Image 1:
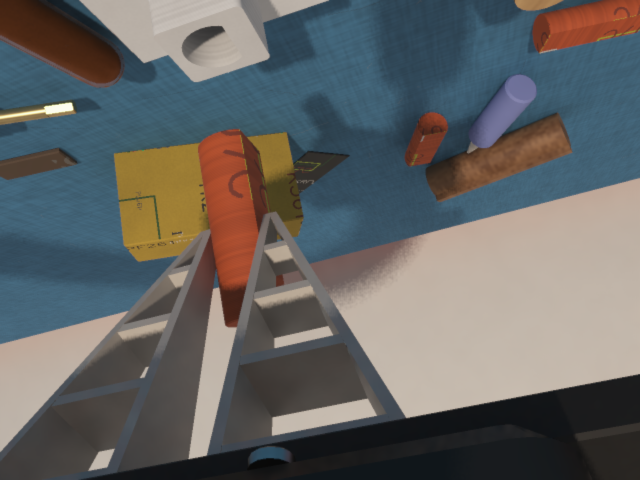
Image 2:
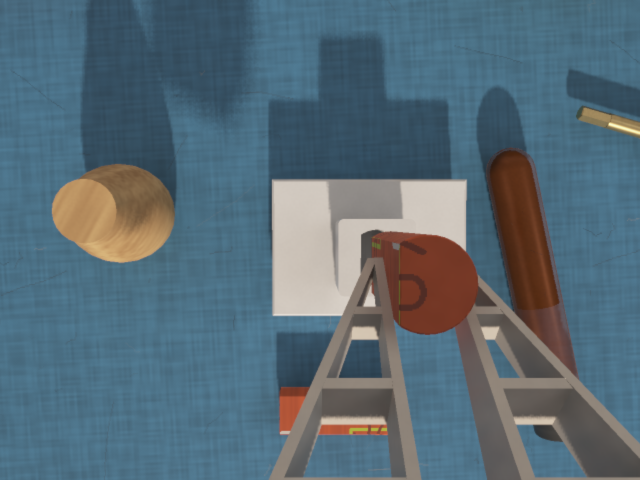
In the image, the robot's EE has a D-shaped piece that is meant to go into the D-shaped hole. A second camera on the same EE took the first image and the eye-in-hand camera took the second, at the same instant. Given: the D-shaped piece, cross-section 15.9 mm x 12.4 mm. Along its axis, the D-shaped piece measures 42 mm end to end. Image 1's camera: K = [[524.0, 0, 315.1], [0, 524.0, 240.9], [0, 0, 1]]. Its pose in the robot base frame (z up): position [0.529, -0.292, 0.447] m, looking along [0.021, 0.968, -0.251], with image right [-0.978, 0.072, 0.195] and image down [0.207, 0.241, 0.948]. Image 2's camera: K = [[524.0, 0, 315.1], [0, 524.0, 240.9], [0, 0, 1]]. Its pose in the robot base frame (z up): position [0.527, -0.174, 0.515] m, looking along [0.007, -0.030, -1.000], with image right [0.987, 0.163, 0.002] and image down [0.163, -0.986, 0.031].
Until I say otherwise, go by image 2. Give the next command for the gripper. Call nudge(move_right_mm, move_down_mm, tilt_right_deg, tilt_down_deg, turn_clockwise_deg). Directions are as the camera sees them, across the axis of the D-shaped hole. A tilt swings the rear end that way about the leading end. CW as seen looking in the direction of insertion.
nudge(0.0, 0.0, 0, 0, 0)
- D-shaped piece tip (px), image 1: x=231, y=145
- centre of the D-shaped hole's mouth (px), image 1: x=215, y=47
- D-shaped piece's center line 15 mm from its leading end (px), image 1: x=242, y=204
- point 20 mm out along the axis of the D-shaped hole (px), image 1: x=227, y=119
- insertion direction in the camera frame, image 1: [-0.20, -0.95, 0.25]
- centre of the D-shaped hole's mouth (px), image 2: x=377, y=257
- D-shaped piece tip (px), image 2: x=390, y=264
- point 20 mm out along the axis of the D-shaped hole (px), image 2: x=386, y=262
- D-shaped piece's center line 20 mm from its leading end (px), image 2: x=404, y=272
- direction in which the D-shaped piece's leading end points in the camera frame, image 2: [0.00, -0.03, 1.00]
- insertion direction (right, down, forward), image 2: [0.00, -0.03, 1.00]
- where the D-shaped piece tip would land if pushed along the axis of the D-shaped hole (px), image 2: x=377, y=257
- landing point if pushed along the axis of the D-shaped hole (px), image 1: x=215, y=47
